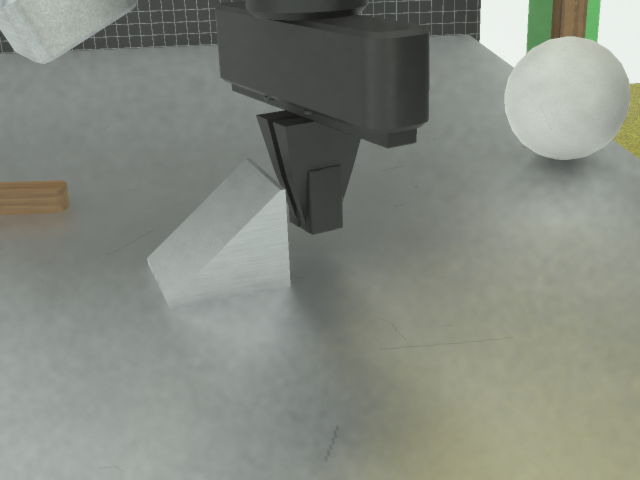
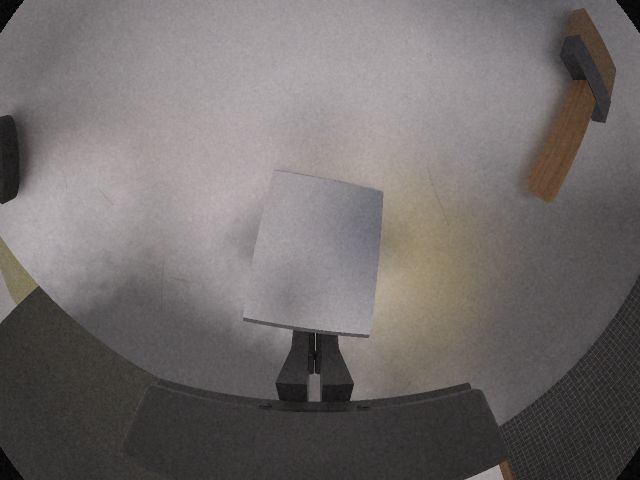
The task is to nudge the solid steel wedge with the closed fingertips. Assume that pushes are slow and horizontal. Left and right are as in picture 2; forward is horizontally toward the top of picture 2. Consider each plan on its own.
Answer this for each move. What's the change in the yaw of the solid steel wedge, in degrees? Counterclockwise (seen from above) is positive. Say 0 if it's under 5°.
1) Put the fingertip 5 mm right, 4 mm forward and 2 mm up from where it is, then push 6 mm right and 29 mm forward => 22
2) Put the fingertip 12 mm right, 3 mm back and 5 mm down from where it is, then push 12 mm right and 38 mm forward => 48
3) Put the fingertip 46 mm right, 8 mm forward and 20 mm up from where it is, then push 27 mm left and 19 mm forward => 0
